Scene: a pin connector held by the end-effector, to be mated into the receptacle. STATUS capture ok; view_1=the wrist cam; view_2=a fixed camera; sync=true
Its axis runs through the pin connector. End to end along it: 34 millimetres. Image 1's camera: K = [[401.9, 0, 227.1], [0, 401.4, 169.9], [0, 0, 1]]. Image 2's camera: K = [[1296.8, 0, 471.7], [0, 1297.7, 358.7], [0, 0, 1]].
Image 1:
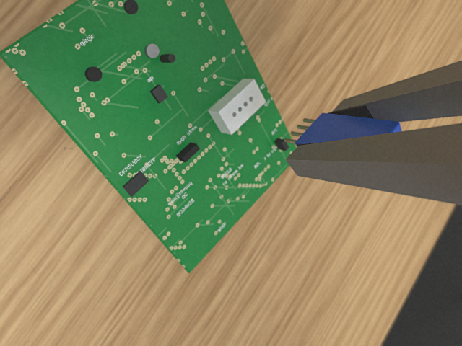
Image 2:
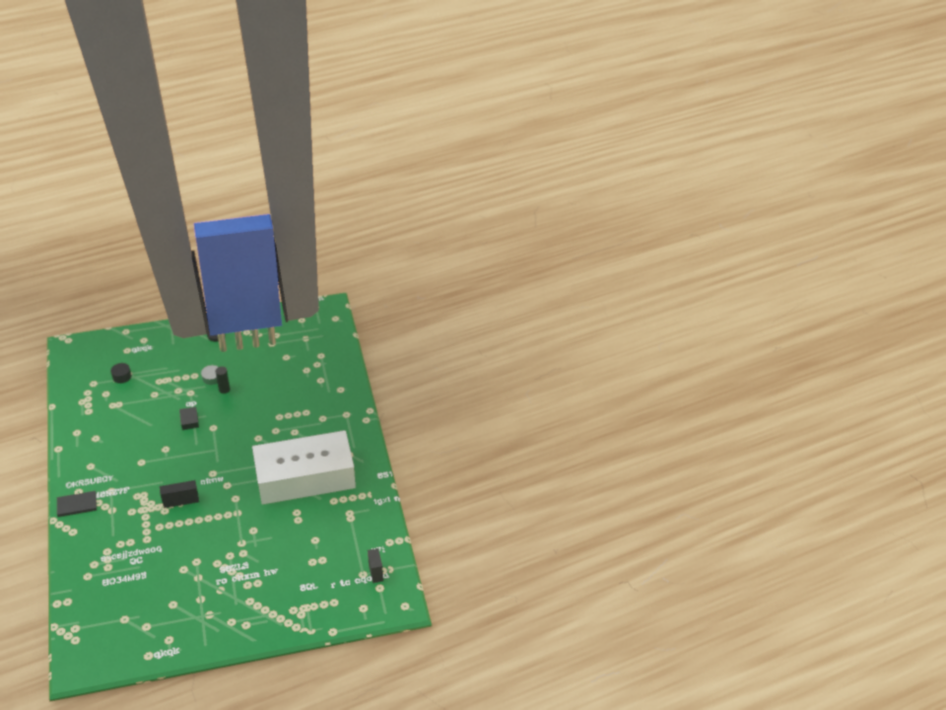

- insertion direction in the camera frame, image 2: [-0.01, 0.72, 0.70]
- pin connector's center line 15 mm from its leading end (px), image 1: (331, 136)
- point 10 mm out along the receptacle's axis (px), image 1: (258, 108)
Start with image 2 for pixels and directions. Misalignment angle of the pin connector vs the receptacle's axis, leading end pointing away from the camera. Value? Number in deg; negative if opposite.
2
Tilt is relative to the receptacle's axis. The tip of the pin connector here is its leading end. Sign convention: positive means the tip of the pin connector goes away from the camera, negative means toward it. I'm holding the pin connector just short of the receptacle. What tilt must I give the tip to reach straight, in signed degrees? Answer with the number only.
-2
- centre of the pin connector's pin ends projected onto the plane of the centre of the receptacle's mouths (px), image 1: (228, 119)
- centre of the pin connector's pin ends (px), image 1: (295, 129)
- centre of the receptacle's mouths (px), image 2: (302, 456)
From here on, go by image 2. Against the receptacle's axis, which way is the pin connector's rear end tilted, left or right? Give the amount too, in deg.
right, 1°
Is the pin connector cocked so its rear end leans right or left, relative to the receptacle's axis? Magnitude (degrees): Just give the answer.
right, 1°
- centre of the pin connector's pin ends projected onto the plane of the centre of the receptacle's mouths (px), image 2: (266, 461)
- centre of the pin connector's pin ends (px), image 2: (248, 346)
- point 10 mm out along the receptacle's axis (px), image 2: (299, 427)
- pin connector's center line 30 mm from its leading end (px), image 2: (234, 239)
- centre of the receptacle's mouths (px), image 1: (243, 106)
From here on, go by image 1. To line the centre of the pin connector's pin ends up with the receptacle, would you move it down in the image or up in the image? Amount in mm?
up, 5.8 mm
